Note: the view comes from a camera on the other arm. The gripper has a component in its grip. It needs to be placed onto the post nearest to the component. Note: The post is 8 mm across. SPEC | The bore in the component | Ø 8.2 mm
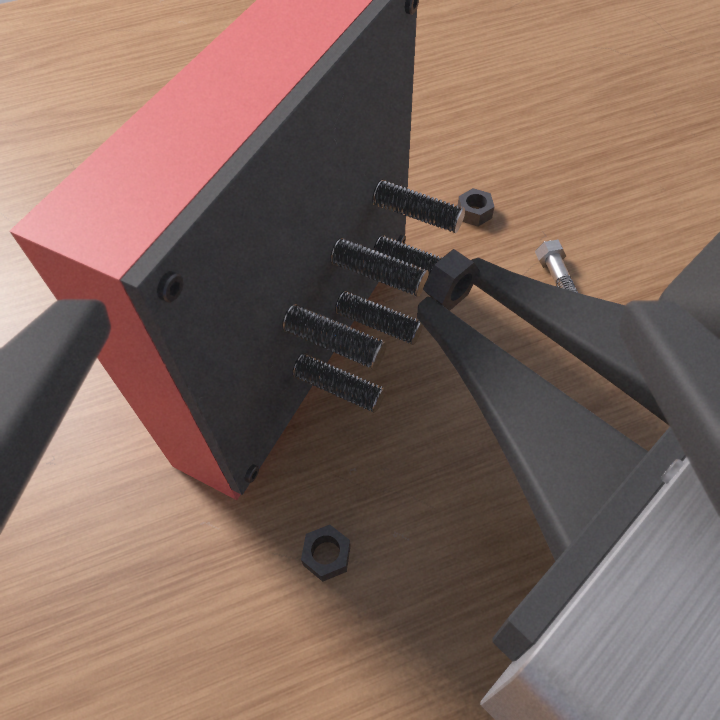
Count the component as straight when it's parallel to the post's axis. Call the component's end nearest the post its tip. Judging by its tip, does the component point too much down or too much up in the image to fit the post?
up
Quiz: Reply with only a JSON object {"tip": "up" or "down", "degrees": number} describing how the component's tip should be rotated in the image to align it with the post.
{"tip": "down", "degrees": 13}
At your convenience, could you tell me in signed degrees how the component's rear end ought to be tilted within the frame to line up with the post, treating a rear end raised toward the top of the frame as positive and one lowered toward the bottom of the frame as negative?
+13°
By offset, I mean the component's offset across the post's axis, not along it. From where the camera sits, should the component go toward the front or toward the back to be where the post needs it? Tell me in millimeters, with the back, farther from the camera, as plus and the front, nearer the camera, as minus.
+6.0 mm
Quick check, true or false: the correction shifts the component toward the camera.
False
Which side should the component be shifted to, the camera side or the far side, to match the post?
The far side, 6.0 mm.
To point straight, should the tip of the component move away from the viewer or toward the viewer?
toward
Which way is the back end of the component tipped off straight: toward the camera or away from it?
The back end is tipped toward the camera.
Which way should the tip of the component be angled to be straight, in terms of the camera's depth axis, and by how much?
Toward the camera, 12°
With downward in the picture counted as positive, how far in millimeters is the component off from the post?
-4.3 mm
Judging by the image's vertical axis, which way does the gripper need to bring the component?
Down
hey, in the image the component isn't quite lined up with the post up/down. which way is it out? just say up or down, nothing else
up
